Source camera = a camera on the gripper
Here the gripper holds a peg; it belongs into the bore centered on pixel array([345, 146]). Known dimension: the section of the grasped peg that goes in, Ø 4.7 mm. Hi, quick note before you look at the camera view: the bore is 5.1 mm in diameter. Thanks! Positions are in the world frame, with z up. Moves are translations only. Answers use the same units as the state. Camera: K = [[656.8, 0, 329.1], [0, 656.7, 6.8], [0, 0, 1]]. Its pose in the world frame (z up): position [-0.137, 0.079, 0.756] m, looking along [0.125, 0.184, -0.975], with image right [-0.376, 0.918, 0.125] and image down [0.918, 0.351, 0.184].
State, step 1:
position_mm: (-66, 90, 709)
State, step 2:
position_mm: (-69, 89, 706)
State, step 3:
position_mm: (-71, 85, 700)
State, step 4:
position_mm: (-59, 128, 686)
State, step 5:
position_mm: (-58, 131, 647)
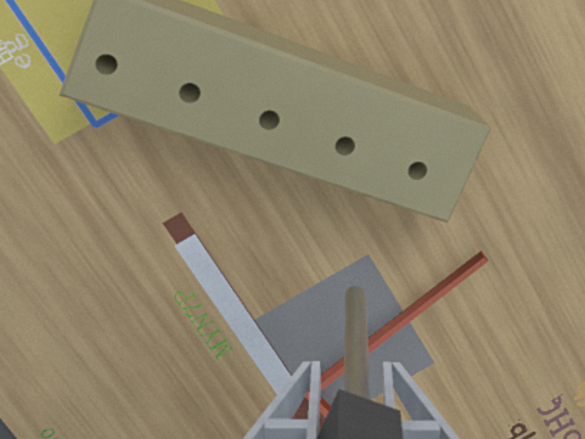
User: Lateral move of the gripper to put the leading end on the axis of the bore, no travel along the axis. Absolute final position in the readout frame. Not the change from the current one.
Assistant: (-83, 122, 647)

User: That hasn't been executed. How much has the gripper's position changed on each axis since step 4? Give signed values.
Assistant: (1, 3, -39)

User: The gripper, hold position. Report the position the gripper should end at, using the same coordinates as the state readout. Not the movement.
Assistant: (-58, 131, 647)
